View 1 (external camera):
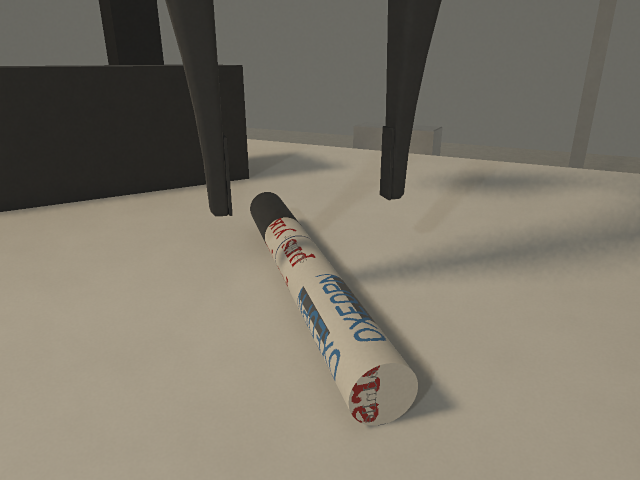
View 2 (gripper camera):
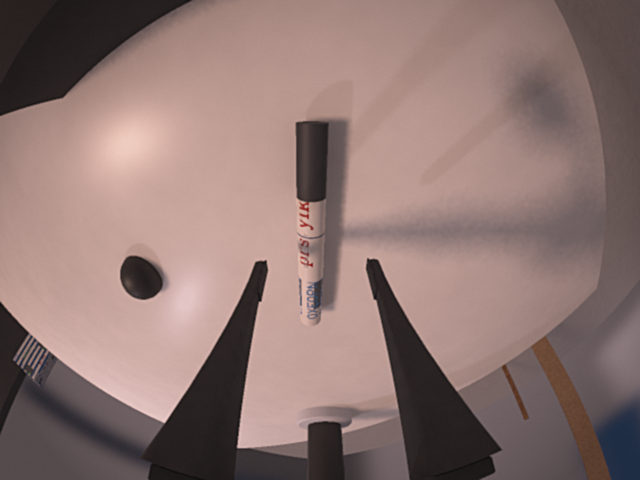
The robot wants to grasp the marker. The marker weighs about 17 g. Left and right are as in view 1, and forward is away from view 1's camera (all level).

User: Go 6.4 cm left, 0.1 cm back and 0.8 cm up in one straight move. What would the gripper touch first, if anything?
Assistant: Nothing
